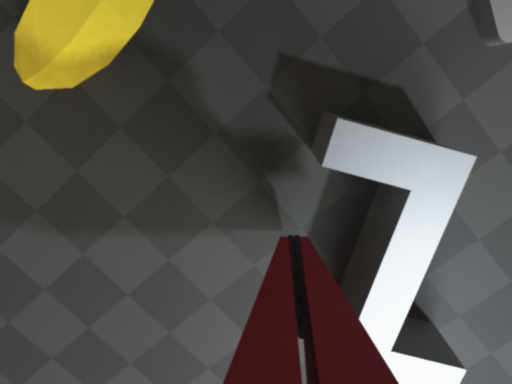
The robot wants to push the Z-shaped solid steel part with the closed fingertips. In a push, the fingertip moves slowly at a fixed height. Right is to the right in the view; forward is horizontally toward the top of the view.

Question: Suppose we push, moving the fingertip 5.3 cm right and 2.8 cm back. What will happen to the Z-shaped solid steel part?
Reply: It slides, and turns counterclockwise by about 30° (seen from above).

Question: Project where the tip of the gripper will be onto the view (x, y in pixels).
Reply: (412, 308)

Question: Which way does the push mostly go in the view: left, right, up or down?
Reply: right
